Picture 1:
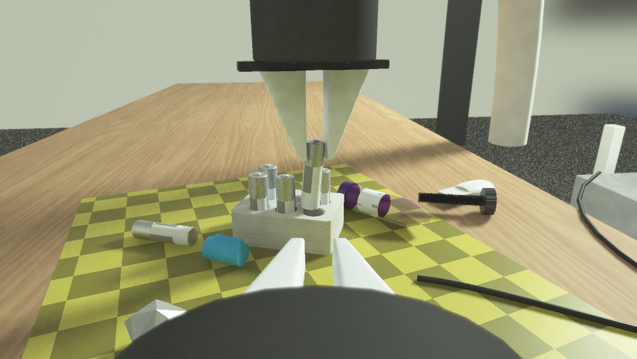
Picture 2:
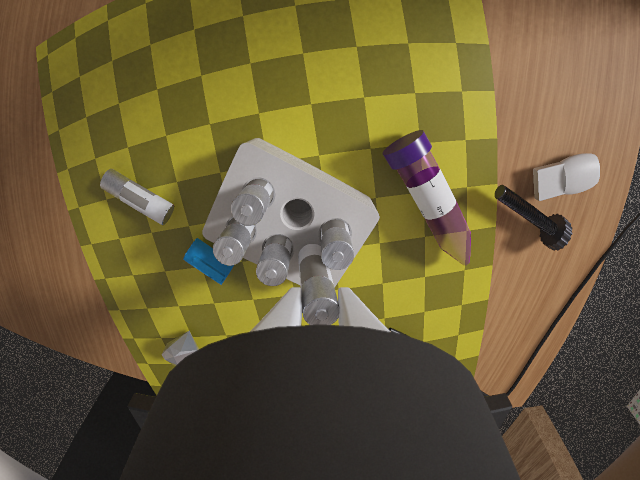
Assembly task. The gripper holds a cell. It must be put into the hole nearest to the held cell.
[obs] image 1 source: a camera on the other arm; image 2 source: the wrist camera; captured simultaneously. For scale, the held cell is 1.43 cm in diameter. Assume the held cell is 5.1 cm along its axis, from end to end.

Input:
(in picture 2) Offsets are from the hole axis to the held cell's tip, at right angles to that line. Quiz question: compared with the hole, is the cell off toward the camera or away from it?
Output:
Toward it
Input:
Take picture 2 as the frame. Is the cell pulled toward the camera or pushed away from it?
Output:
pulled
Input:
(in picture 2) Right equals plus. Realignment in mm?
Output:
1.7 mm
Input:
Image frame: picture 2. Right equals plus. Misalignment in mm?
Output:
-1.7 mm
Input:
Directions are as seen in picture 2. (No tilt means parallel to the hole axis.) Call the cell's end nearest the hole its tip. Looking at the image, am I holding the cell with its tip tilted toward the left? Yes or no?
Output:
Yes
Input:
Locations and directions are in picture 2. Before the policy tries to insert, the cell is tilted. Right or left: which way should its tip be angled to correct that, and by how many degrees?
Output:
Right, 5 degrees
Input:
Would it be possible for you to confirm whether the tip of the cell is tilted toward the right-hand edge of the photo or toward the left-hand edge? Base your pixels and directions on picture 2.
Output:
It is tilted toward the left-hand edge.
